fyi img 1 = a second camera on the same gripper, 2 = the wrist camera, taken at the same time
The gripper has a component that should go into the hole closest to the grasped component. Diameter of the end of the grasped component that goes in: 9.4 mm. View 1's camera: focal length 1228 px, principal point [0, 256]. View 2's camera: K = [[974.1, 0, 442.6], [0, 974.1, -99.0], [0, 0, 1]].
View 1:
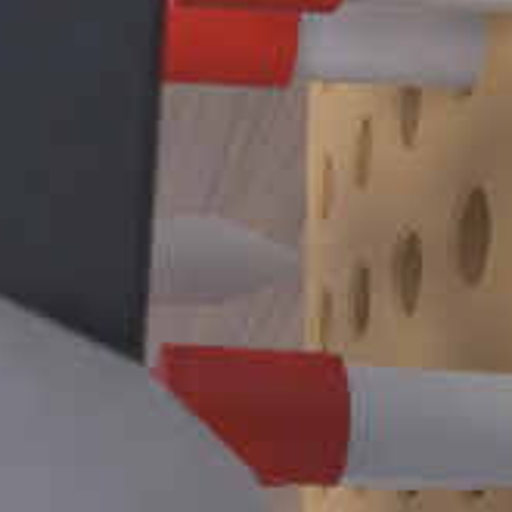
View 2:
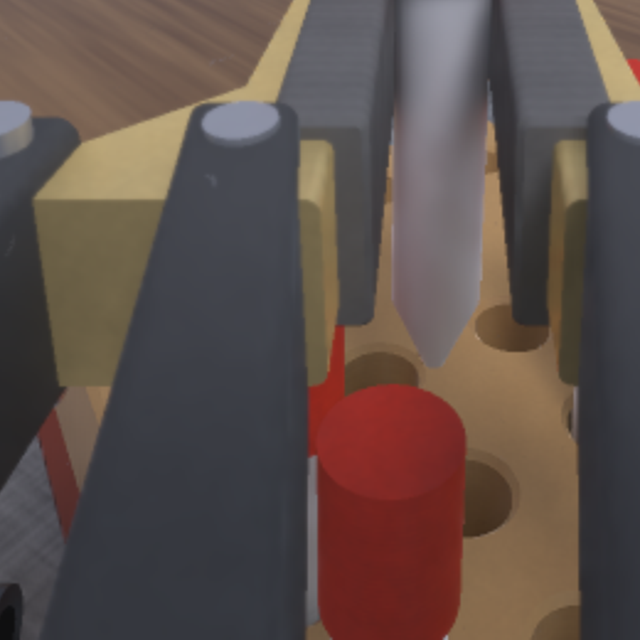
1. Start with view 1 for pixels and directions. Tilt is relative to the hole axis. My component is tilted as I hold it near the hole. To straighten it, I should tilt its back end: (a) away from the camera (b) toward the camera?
a

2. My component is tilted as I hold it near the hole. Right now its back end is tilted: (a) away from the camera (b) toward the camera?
b

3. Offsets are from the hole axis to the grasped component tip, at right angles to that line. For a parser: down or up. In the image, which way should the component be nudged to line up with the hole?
up

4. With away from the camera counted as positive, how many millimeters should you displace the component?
-1.0 mm

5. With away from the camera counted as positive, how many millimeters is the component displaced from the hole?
1.0 mm

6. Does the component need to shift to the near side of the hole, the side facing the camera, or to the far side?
near
